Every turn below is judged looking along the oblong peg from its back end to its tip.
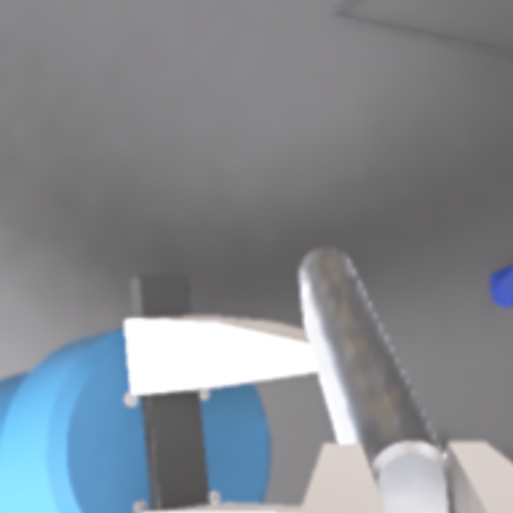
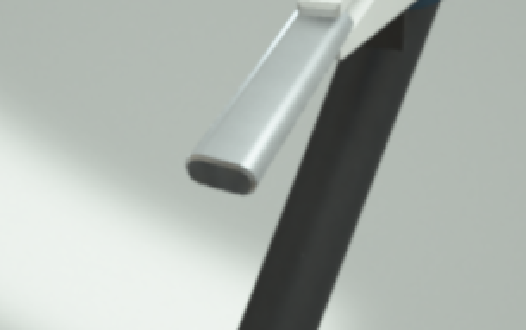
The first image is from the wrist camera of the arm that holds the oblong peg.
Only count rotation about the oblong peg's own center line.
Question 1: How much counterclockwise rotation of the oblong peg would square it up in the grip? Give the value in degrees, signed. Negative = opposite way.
-6
